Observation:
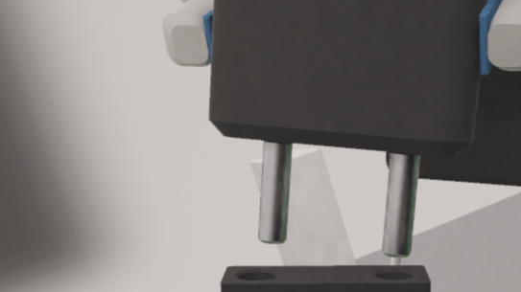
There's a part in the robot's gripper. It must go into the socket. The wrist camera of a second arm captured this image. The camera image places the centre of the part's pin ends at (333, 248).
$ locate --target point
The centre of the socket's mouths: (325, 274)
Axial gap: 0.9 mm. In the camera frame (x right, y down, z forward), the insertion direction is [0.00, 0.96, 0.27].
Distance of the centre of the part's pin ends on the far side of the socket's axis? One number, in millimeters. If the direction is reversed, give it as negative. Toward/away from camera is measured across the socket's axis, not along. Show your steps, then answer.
Tip at (333, 248), socket at (325, 274)
Gap along the axis ≈ 0.9 mm
Pushed straight in, it lands at (333, 254)
Its miss has a component of 19.6 px to the far side
Scale that way ≈ 1.79 px/mm
Offset = 19.6 / 1.79 = 10.9 mm
Final answer: 10.9
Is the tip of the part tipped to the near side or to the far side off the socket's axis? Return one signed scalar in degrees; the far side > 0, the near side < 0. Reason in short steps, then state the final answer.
If it were straight, the part would be seen about 76° from end-on
It's seen about 79° from end-on
Its rear end leans 79 - 76 = 3° to the far side, so its tip points to the near side
Final answer: -3
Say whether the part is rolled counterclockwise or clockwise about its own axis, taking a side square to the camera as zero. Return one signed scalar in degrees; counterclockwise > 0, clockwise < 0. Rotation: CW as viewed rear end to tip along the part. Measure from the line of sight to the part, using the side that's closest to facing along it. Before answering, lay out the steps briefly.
Across its tip, its midline runs from (258, 240) to (409, 257)
Square to the camera, that would run from (256, 242) to (410, 254)
So it's rolled about 10° clockwise
Final answer: -10
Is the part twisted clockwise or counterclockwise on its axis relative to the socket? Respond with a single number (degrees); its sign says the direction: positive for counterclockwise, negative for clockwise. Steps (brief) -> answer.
Across its tip, its midline runs from (258, 240) to (409, 257)
Matched to the socket, that would run from (256, 243) to (409, 254)
So it's rolled about 11° clockwise
Final answer: -11
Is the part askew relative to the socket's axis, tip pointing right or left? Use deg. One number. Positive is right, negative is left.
-4
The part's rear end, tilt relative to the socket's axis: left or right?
right
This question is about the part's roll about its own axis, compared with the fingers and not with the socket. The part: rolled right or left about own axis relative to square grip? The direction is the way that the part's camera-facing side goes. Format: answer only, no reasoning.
right
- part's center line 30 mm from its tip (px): (349, 43)
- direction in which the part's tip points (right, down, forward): [-0.08, 0.97, 0.21]
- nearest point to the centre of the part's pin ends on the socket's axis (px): (325, 267)
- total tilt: 5 deg
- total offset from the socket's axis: 11.0 mm
